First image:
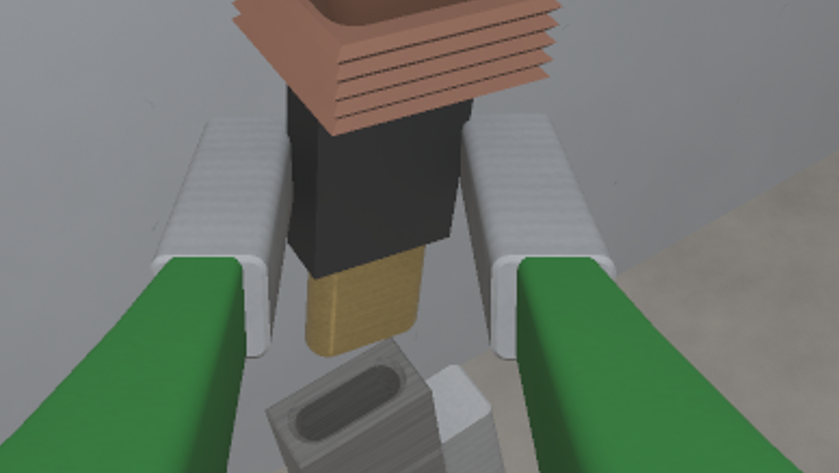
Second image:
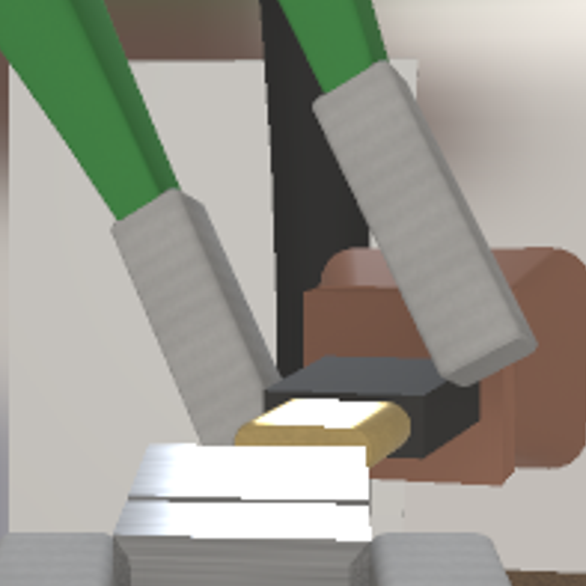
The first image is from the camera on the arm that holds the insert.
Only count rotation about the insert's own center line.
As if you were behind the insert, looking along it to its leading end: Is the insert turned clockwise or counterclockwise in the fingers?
Counterclockwise
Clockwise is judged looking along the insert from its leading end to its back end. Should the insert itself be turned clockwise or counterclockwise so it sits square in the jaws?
Counterclockwise
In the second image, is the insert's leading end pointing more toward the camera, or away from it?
Toward
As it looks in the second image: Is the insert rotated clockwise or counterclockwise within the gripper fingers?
Clockwise
